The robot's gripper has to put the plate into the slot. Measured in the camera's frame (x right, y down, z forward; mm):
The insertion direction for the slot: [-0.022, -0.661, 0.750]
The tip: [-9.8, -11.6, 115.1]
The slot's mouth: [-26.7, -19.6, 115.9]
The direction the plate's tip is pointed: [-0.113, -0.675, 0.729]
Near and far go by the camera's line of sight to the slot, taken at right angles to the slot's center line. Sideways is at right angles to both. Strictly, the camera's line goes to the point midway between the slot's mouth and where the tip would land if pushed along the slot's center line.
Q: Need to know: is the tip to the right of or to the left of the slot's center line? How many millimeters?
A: right, 17.6 mm
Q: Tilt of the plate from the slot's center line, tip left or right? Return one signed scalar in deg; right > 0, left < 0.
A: -5
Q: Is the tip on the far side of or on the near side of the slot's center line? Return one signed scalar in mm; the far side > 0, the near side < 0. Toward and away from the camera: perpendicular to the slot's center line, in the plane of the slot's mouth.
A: 1.3
